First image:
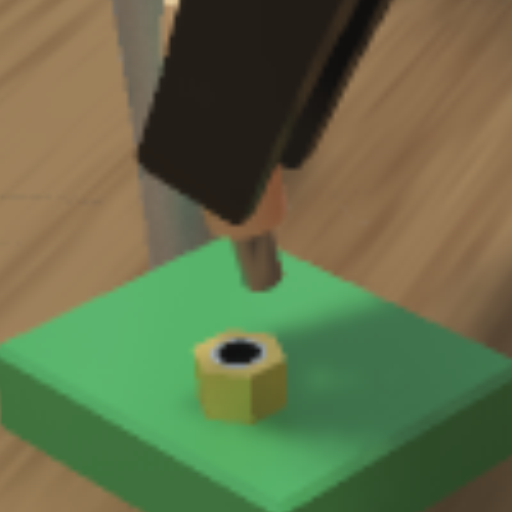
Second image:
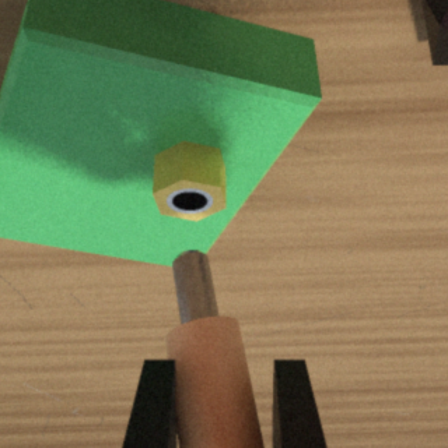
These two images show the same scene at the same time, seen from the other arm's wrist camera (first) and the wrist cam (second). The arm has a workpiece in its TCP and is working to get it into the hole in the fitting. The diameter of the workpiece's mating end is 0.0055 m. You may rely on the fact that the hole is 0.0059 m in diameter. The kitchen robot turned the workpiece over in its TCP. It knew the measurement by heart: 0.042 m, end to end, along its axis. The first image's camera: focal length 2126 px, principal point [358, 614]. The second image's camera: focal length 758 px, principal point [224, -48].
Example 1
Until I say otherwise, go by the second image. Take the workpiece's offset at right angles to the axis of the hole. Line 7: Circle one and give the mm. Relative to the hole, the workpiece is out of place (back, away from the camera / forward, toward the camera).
Forward, toward the camera, 4.5 mm
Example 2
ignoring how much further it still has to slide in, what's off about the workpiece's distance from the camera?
it's too close
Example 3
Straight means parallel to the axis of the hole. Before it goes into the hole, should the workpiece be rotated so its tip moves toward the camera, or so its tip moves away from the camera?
It should be rotated so its tip moves away from the camera.
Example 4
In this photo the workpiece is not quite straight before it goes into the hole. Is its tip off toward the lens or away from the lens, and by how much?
Toward the lens, 4°
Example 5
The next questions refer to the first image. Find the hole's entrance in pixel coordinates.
[238, 353]
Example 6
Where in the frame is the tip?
[263, 282]
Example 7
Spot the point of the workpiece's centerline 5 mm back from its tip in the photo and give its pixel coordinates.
[256, 251]
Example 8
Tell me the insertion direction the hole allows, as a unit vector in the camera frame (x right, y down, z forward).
[0.03, 0.79, 0.62]
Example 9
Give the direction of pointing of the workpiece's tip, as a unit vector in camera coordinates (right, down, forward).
[0.16, 0.68, 0.71]
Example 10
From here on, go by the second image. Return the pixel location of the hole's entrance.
[189, 201]
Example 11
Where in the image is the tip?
[189, 255]
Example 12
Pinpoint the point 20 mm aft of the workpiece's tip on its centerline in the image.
[214, 403]
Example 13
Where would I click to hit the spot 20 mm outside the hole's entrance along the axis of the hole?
[187, 325]
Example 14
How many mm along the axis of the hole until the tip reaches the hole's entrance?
11.7 mm
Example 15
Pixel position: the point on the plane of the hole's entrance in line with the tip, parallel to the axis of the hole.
[190, 185]
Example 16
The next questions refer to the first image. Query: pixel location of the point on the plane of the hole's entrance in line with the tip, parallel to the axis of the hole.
[268, 360]
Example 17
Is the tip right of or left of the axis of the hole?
right
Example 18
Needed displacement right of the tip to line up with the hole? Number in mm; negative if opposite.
-3.9
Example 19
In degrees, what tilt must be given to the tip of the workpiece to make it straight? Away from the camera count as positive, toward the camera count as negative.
-7°
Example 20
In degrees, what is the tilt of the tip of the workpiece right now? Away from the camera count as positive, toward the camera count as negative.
+7°
